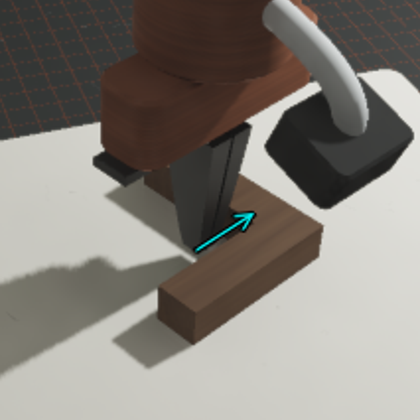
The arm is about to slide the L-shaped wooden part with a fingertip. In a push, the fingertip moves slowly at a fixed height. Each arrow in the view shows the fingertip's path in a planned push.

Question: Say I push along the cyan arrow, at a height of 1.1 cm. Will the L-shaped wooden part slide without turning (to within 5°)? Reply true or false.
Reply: true

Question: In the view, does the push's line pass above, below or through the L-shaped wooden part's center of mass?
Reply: Through it

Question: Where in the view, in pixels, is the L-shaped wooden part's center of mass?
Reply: [227, 233]

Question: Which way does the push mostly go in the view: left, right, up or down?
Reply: right
